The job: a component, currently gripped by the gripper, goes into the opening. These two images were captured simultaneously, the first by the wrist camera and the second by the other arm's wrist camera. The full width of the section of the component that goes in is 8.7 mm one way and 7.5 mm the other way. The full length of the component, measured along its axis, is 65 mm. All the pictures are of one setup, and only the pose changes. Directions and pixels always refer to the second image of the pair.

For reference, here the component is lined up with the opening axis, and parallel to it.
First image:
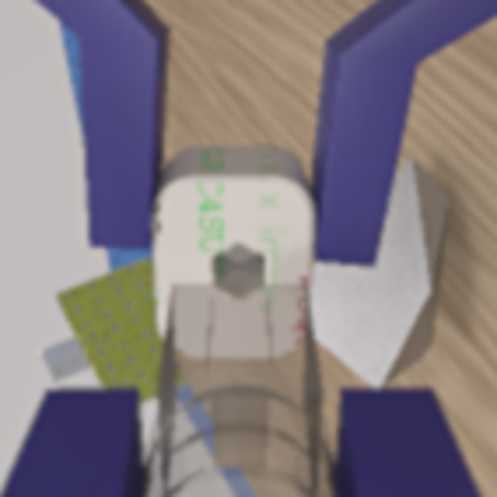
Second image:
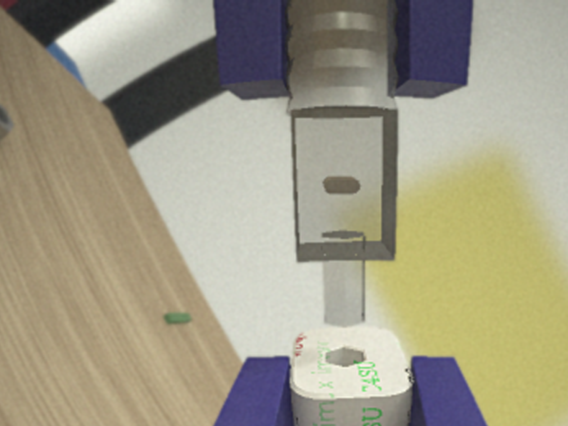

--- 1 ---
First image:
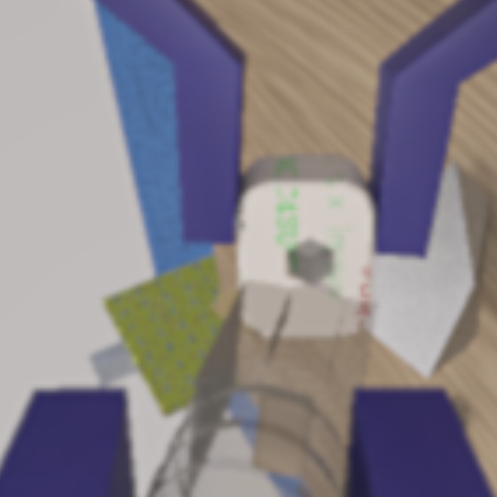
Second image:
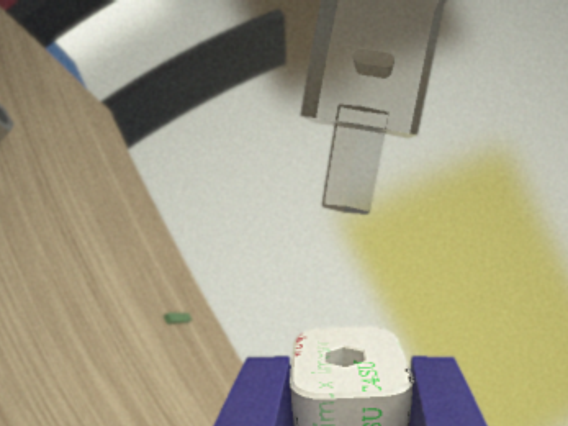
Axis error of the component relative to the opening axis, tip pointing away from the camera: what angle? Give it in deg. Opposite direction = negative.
1
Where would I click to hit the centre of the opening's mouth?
[344, 355]
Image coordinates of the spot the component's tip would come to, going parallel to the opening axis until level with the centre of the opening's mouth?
[347, 371]

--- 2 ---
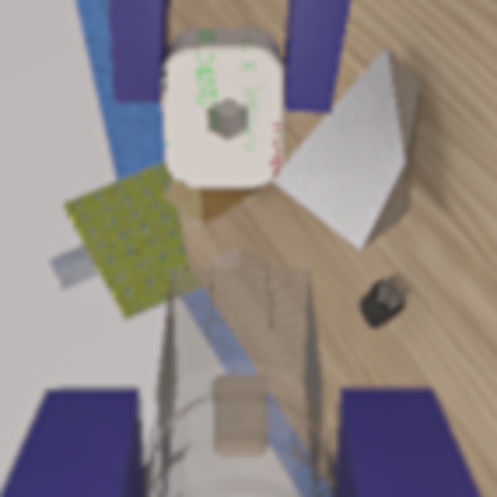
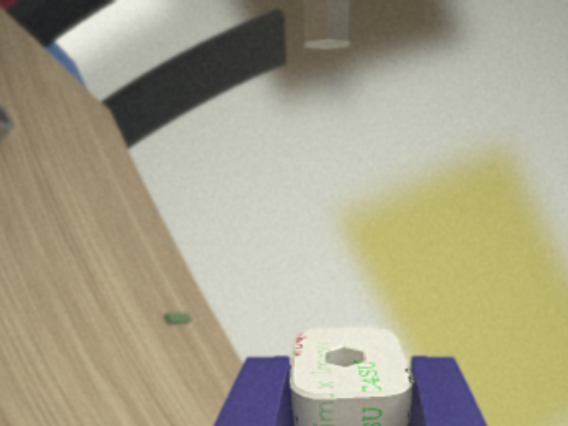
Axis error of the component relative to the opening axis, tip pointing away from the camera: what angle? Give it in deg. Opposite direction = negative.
1
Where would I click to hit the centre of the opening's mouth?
[344, 355]
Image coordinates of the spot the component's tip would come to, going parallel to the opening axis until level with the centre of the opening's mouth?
[332, 354]

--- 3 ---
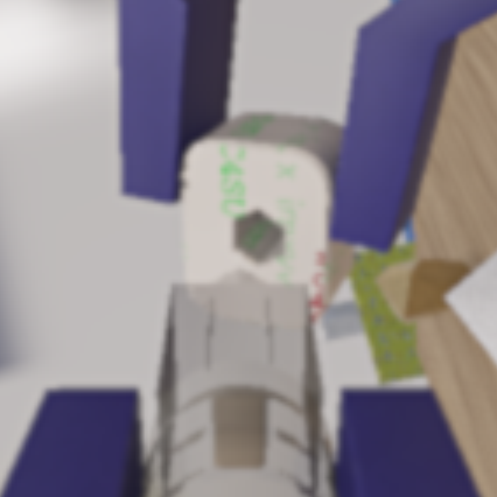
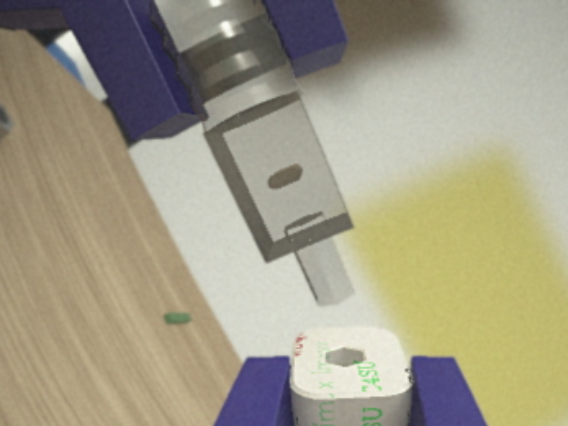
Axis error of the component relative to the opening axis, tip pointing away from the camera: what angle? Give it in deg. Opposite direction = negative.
3
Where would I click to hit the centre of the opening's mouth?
[344, 355]
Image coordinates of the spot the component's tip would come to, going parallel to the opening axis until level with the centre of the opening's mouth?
[337, 347]
